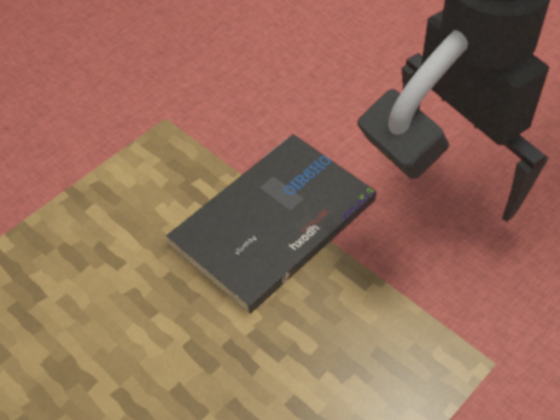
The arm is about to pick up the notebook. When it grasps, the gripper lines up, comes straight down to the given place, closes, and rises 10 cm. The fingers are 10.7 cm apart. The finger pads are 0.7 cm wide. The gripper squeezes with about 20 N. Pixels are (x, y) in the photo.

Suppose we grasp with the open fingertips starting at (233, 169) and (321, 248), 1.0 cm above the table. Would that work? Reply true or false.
true
